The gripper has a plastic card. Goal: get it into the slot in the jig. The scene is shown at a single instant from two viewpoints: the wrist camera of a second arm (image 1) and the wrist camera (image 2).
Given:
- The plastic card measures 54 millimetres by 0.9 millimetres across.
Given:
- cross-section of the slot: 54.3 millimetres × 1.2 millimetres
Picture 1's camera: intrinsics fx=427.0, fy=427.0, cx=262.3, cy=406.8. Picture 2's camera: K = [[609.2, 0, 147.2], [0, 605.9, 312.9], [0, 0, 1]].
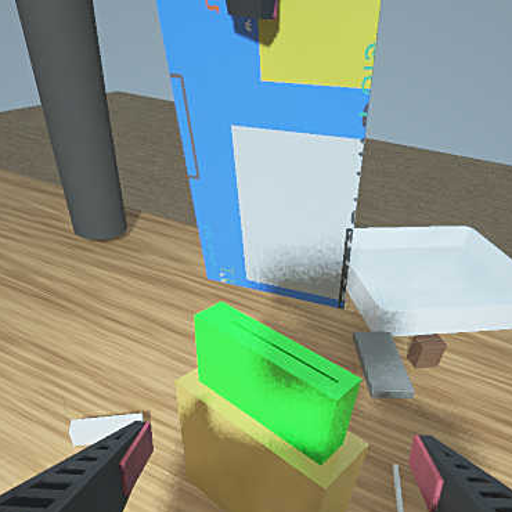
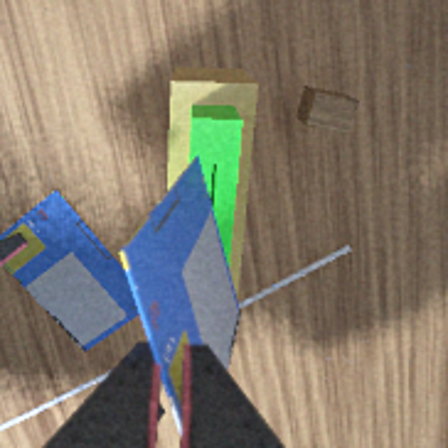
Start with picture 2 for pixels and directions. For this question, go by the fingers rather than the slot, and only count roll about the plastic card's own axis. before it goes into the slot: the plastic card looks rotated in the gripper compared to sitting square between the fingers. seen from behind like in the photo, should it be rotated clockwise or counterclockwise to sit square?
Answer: clockwise
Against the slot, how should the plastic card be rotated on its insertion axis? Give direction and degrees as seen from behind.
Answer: Clockwise 18.5°
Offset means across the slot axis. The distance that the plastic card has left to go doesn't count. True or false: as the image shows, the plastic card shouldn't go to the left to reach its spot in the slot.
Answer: False
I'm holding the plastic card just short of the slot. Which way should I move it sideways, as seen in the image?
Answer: Left.
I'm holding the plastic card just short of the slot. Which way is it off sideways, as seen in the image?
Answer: Right.
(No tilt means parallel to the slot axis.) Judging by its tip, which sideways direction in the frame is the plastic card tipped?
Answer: Right
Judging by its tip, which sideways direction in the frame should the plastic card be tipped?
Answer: Left
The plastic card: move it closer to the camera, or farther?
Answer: Farther
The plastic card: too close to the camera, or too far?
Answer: Too close
